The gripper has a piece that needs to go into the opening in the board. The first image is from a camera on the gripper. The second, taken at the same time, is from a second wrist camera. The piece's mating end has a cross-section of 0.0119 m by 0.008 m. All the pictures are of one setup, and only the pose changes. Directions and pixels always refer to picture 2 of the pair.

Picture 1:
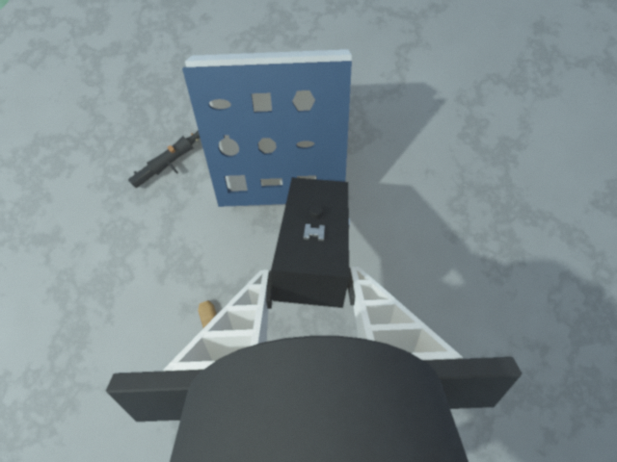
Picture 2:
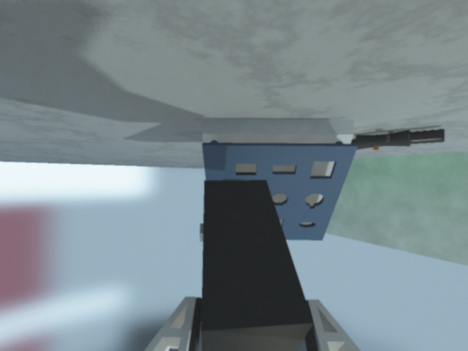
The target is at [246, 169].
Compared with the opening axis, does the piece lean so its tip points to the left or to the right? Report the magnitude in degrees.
7° left
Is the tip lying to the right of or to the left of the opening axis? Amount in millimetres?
7.6 mm left
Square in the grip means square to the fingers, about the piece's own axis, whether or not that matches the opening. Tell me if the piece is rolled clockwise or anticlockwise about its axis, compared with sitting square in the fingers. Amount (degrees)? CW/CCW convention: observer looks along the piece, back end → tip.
4° clockwise
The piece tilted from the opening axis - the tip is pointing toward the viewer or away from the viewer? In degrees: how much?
3° away
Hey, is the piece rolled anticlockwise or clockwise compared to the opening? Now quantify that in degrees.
4° clockwise
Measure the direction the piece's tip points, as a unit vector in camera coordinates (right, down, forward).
[-0.09, -0.59, 0.81]

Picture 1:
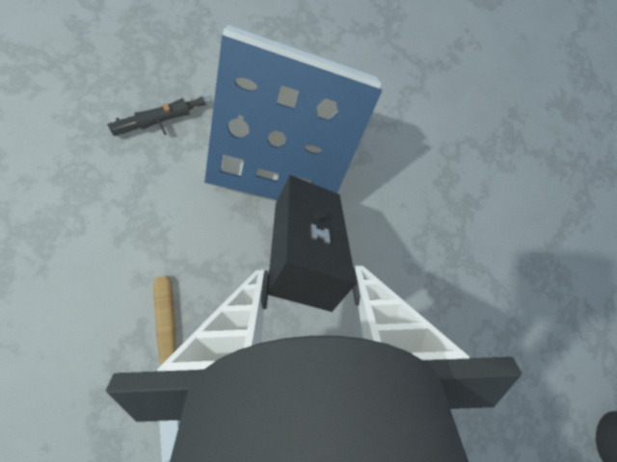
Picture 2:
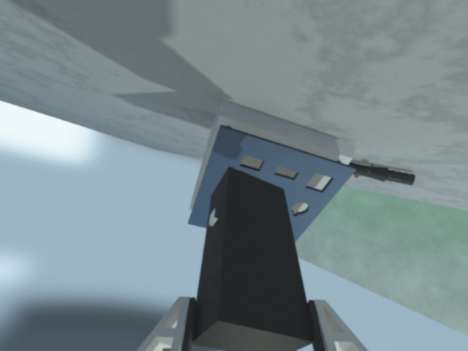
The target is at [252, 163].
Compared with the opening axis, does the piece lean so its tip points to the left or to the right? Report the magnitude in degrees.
0°
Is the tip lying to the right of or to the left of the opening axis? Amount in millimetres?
3.4 mm left
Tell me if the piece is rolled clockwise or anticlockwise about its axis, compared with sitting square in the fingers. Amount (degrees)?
27° clockwise
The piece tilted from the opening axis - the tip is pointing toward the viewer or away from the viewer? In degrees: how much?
0°
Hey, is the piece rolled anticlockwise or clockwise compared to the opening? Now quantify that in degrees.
8° clockwise
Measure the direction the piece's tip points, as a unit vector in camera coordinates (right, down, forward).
[0.02, -0.63, 0.78]

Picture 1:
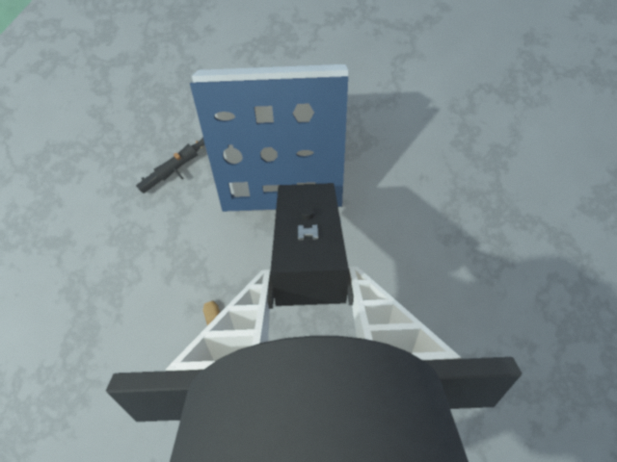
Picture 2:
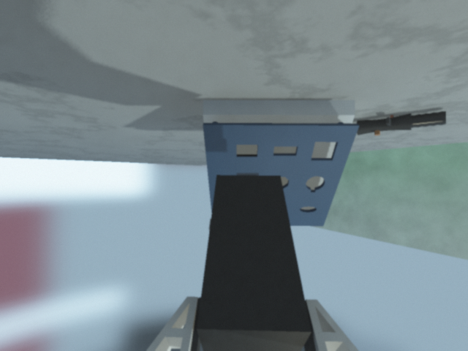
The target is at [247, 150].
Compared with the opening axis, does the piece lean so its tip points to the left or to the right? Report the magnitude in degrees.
0°
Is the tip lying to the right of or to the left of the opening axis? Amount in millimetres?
0.2 mm left
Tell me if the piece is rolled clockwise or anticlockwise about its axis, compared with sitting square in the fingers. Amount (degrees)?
0°
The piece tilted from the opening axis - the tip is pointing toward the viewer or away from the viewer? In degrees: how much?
0°
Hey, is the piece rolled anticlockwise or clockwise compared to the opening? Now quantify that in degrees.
0°
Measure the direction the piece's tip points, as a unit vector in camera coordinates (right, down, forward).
[0.03, -0.64, 0.77]

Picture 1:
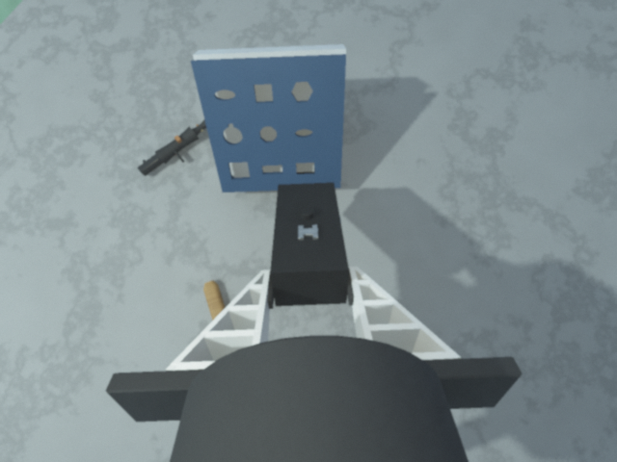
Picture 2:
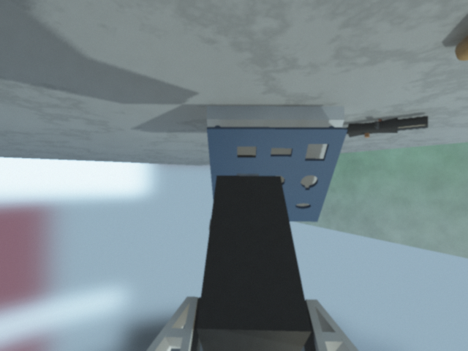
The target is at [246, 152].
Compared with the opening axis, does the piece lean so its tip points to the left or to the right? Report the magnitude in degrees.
0°
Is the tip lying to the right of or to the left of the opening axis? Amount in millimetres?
0.0 mm
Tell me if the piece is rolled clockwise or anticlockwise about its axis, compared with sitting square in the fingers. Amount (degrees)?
0°
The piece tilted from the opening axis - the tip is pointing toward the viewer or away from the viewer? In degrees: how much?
0°
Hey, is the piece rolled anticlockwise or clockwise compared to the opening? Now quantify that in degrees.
0°
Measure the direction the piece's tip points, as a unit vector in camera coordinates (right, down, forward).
[0.03, -0.63, 0.78]

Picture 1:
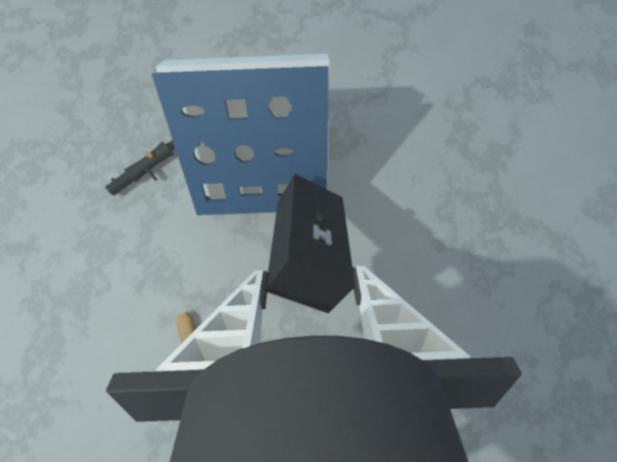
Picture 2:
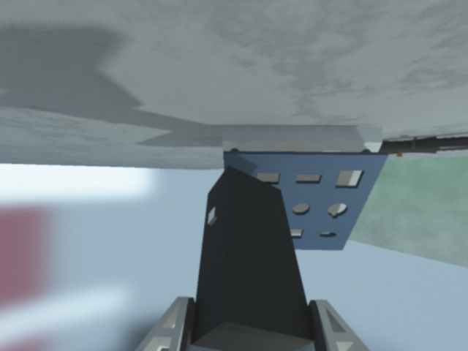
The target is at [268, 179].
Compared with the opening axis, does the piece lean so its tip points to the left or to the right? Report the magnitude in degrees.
2° left
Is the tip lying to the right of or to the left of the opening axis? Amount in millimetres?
13.6 mm left
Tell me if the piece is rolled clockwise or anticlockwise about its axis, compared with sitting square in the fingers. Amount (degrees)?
31° clockwise
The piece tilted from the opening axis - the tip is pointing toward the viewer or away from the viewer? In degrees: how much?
0°
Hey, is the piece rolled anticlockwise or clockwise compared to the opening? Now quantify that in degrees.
31° clockwise
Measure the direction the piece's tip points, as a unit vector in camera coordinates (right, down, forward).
[-0.01, -0.63, 0.77]
